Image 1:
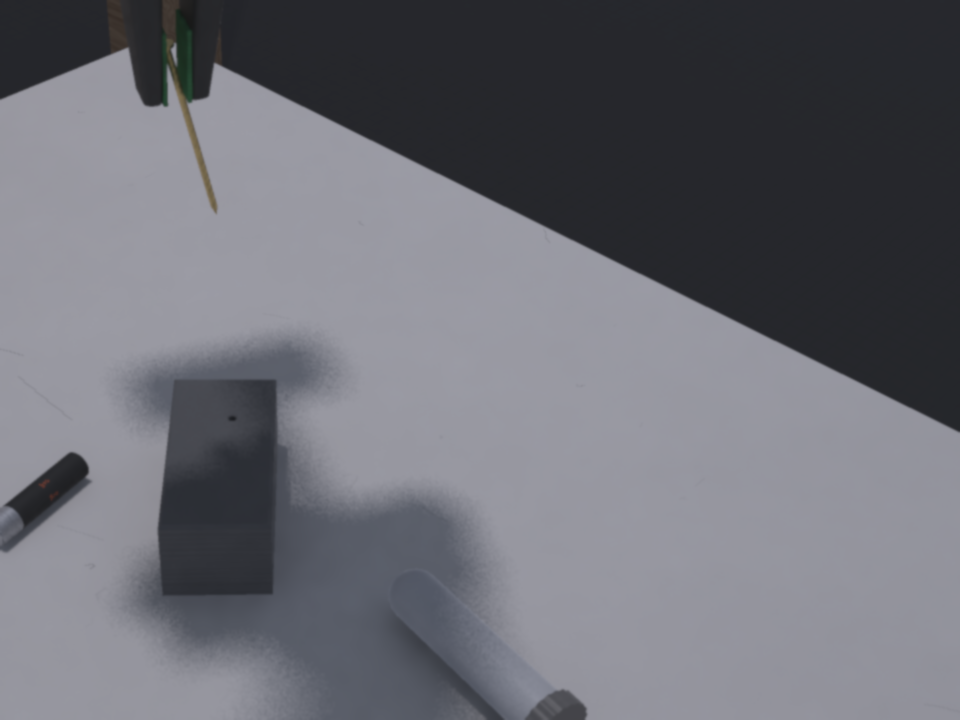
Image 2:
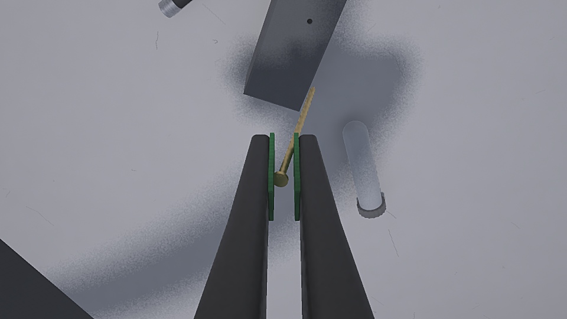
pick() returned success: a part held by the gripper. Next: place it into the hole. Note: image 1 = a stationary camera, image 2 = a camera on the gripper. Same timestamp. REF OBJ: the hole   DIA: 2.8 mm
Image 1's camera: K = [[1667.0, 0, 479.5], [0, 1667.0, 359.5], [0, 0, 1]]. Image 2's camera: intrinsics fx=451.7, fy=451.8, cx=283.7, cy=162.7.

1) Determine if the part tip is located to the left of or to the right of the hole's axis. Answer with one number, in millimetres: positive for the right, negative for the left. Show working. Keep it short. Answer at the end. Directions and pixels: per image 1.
Tip at [216, 214], hole at [232, 417]
Gap along the axis ≈ 84.0 mm
Pushed straight in, it lands at [225, 417]
Its miss has a component of 7.0 px to the left
Scale that way ≈ 2.9 px/mm
Offset = 7.0 / 2.9 = 2.4 mm
=> -2.4

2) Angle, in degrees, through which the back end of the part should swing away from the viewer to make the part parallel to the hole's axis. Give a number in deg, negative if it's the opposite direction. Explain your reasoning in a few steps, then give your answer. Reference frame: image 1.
If it were straight, the part would be seen about 57° from end-on
It's seen about 55° from end-on
Its back end leans 57 - 55 = 2° toward the viewer, so its tip points away from the viewer
=> 2

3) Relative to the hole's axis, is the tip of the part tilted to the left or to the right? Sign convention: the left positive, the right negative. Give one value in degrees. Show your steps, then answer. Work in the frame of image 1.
Tip at [216, 214]
50 mm back along its center line: [176, 81]
If it were straight, that would be at [210, 73]
The difference has a component of 34.0 px to the left
At about 3.39 px/mm, that's 34.0 / 3.39 = 10.0 mm
Its back end leans asin(10.0 / 50) = 12° that way, so its tip points to the right
=> -12

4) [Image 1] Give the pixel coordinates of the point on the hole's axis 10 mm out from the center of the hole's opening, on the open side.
[231, 395]

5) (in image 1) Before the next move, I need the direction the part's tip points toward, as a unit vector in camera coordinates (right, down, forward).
[0.13, 0.73, 0.67]

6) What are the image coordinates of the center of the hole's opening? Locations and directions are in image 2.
[309, 21]

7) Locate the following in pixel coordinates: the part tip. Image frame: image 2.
[313, 86]

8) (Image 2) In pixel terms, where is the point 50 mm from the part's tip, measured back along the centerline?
[288, 155]

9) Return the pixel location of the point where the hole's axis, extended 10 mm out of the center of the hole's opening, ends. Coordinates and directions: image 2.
[310, 27]

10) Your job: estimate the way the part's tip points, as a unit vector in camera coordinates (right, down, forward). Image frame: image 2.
[0.21, -0.56, 0.80]

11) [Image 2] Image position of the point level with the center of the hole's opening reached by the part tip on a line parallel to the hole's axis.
[305, 20]

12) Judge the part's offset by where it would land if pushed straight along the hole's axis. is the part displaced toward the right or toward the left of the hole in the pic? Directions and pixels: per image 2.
toward the left

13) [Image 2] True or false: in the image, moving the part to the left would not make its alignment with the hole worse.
False

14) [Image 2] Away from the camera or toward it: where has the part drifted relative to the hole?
Toward it
